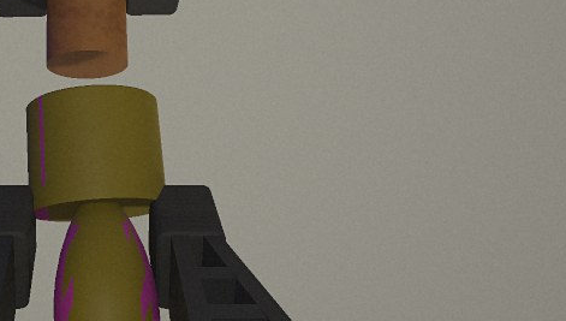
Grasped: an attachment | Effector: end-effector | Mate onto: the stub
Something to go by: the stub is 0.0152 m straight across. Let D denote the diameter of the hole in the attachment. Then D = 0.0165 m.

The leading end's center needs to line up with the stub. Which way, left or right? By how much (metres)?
0.0007 m left
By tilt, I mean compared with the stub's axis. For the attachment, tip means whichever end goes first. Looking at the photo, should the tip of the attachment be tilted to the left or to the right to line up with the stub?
To the right.
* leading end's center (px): [91, 105]
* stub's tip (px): [87, 65]
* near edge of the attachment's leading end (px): [91, 84]
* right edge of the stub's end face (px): [128, 64]
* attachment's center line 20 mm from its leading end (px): [99, 218]
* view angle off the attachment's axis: 73°
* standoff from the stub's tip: 0.0080 m
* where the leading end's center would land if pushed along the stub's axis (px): [90, 63]
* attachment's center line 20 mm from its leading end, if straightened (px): [93, 218]
